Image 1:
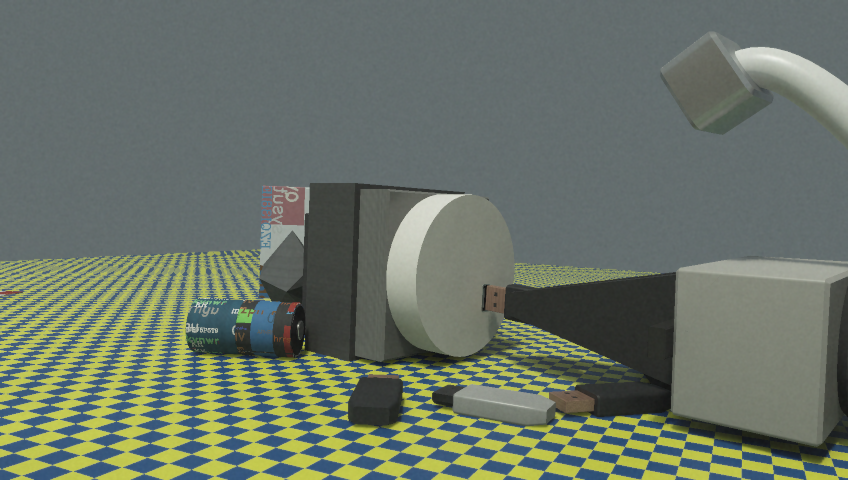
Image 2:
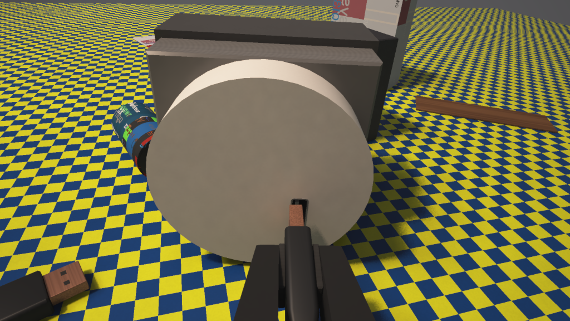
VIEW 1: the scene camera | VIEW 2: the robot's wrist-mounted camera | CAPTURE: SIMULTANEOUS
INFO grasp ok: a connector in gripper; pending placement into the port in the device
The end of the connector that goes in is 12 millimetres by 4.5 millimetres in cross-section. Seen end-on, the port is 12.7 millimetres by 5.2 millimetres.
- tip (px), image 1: [488, 297]
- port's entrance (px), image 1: [485, 297]
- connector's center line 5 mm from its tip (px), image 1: [496, 299]
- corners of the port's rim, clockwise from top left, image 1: [483, 285], [489, 284], [488, 310], [482, 311]
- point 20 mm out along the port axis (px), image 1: [520, 302]
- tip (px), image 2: [295, 216]
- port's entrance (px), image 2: [298, 213]
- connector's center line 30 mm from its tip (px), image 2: [299, 291]
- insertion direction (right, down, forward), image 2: [0.00, -0.54, 0.84]
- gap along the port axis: 2.5 mm
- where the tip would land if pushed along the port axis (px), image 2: [294, 211]
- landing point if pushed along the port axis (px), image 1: [484, 296]

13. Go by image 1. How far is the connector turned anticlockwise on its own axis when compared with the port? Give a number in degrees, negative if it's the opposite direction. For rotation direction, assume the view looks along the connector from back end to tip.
2

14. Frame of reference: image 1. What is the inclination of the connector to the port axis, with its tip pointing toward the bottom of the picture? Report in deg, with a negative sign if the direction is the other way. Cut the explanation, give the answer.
-3

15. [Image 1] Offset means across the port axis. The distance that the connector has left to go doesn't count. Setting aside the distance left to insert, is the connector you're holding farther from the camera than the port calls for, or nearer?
Nearer

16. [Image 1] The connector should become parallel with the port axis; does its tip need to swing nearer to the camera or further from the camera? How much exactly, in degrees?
further, 1°

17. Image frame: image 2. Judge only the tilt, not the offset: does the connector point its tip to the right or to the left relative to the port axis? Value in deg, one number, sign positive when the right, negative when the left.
-1

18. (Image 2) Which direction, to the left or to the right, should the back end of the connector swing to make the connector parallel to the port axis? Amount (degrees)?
left, 1°

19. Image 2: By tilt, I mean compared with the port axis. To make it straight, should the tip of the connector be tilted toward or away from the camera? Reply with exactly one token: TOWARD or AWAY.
AWAY

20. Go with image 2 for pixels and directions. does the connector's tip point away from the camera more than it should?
no
